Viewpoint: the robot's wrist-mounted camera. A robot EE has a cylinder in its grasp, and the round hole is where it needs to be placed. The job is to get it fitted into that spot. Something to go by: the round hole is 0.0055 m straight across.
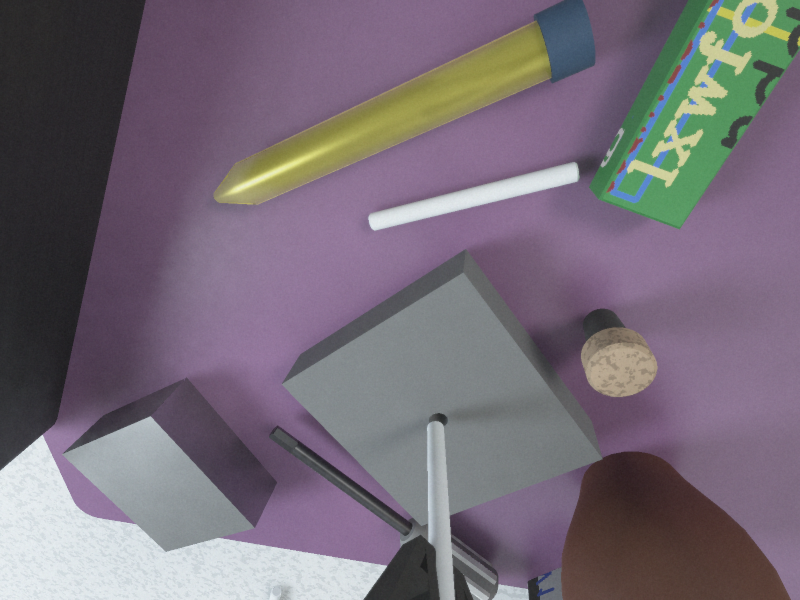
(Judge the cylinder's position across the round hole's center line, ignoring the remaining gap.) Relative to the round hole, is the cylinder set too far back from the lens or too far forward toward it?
Too far forward toward the lens, 1 mm.
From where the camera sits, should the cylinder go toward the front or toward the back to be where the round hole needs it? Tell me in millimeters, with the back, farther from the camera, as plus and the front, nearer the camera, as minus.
+1 mm
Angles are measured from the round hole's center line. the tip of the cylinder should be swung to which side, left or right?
right
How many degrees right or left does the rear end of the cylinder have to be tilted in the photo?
6.3° left.
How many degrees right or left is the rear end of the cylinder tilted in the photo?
6.3° right.
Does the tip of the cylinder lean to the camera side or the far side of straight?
It leans to the far side, by 5.2°.
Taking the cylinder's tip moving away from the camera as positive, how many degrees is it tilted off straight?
5.2°
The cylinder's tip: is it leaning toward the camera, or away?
away
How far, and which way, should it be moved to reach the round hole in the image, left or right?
1 mm right
